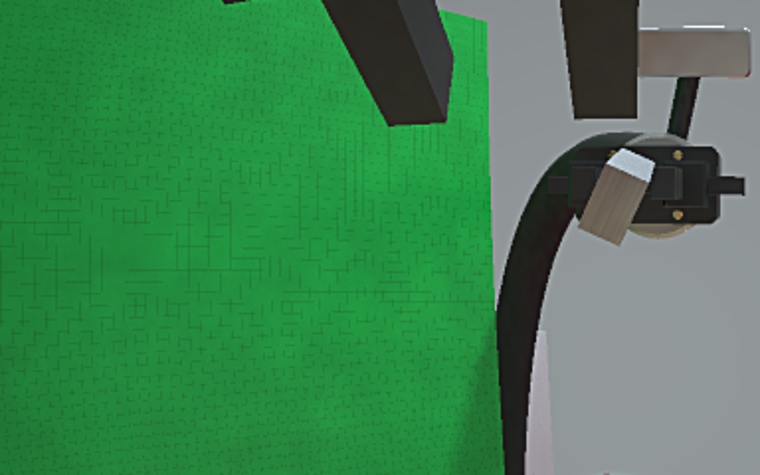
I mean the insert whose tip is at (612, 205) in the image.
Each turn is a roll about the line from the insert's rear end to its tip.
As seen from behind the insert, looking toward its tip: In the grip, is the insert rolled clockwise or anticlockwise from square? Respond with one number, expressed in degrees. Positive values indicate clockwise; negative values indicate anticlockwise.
-25

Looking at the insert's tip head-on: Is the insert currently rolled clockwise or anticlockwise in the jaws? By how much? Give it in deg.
25° clockwise

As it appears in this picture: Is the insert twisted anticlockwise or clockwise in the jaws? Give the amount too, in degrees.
25° clockwise
